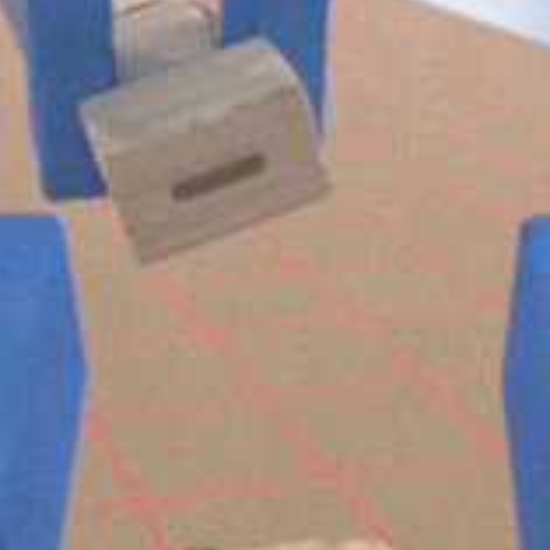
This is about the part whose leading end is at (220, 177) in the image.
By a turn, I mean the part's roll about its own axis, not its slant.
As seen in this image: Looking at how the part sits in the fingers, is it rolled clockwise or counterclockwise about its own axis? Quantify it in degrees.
counterclockwise, 15.8 deg
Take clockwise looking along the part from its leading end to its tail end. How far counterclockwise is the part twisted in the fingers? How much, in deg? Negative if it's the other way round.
15.8
